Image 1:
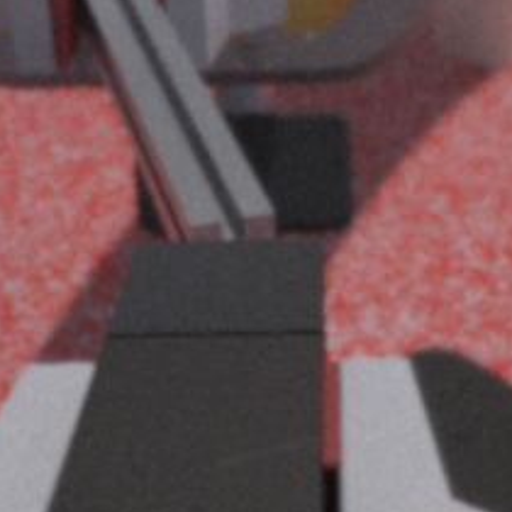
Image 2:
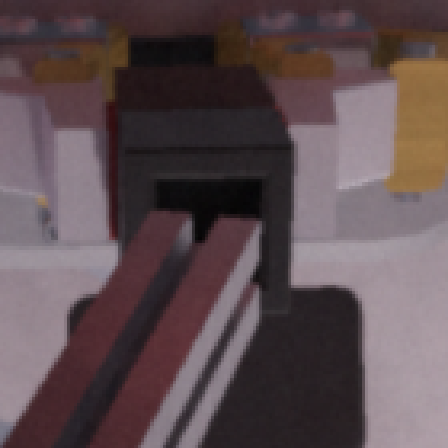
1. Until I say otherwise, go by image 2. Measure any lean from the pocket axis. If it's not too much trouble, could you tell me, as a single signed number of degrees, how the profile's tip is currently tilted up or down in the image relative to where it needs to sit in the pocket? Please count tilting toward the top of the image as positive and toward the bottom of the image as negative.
+12°
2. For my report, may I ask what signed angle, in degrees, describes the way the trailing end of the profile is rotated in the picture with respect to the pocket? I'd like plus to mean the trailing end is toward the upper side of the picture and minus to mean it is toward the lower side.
-12°
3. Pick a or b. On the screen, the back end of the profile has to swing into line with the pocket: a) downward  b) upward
b
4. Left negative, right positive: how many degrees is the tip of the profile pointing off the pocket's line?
18°
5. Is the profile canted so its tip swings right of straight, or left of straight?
Right
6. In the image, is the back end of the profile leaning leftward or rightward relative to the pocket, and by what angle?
Leftward, 18°
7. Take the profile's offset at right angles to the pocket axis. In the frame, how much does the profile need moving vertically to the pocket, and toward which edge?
4 mm, toward the bottom edge
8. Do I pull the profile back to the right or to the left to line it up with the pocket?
right
